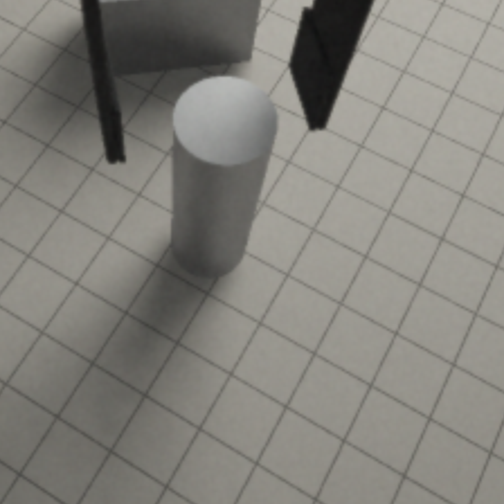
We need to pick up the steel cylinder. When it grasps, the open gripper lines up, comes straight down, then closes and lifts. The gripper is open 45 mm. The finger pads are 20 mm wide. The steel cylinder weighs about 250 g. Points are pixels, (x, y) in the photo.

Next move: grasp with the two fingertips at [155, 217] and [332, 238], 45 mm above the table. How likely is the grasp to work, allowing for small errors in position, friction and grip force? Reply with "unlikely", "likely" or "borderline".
borderline
